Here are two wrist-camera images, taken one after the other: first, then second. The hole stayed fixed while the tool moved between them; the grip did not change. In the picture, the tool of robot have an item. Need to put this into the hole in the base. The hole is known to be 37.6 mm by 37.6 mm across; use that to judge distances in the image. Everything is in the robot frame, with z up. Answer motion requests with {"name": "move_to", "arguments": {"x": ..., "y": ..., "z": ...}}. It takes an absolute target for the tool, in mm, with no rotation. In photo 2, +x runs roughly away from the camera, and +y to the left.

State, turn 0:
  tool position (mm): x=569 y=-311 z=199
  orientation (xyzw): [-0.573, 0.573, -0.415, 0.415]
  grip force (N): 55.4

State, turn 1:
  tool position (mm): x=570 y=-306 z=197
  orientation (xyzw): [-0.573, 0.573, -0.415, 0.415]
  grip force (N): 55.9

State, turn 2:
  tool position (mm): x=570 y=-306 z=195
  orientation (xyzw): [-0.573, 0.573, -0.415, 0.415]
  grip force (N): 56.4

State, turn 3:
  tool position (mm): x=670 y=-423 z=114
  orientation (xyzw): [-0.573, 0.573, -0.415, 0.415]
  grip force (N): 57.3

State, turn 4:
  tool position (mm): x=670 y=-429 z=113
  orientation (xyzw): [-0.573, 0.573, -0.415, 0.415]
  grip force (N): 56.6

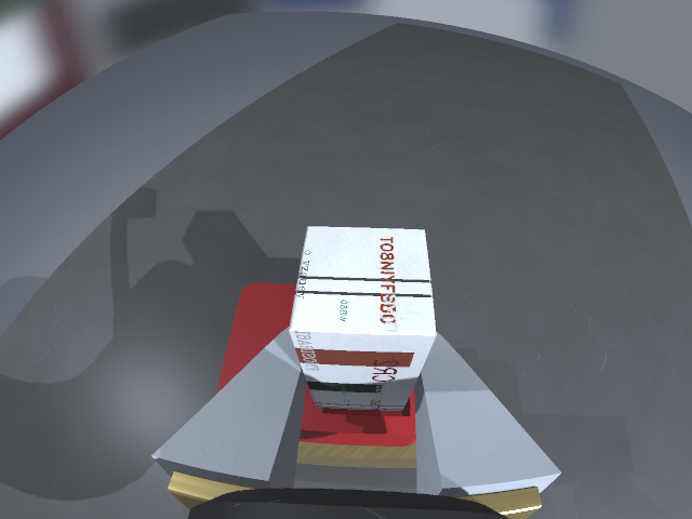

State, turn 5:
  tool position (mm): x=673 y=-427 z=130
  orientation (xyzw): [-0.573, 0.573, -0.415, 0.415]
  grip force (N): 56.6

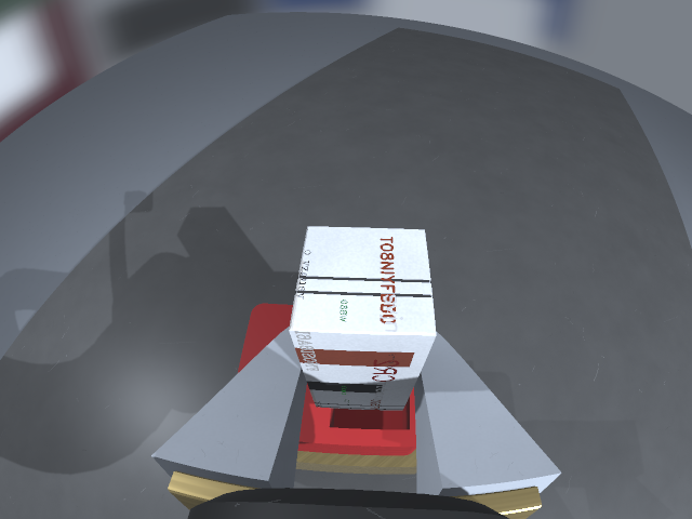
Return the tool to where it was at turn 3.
{"name": "move_to", "arguments": {"x": 670, "y": -423, "z": 114}}

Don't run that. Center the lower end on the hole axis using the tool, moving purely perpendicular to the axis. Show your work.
Now at x=673 y=-427 z=130
Move by x=0 y=-5 z=0
x: 673 + 0 = 673
y: -427 - 5 = -432
z: 130 + 0 = 130
Answer: {"name": "move_to", "arguments": {"x": 673, "y": -432, "z": 130}}
